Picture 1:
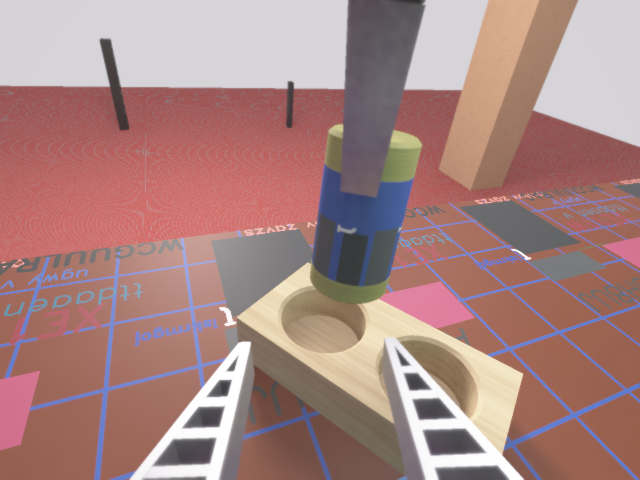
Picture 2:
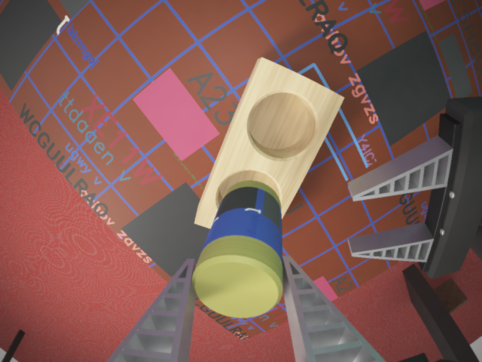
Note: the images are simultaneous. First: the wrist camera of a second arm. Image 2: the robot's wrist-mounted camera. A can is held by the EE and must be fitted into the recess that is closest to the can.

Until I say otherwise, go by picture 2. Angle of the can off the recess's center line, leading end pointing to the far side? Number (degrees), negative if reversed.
1
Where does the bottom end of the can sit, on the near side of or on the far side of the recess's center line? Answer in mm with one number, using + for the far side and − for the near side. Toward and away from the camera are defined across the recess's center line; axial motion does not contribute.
-10
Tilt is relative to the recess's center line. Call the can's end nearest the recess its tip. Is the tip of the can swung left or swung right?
It's swung right.
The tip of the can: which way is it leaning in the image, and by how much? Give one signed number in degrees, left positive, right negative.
-8°
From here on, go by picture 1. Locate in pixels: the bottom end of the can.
[347, 282]
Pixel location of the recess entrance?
[324, 316]
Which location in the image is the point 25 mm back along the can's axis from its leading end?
[355, 242]
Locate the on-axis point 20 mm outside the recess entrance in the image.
[327, 291]
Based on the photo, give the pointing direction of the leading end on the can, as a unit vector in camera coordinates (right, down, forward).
[-0.12, 0.89, 0.44]
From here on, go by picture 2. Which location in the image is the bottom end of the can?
[251, 206]
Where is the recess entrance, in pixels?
[249, 200]
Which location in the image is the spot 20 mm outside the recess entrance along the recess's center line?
[250, 212]
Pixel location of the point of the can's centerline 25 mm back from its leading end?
[247, 226]
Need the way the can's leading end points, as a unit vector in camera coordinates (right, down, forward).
[0.12, -0.42, 0.90]
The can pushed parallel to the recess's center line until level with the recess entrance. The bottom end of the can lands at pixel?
[248, 188]
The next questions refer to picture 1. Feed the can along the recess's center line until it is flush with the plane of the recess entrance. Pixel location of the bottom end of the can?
[341, 319]
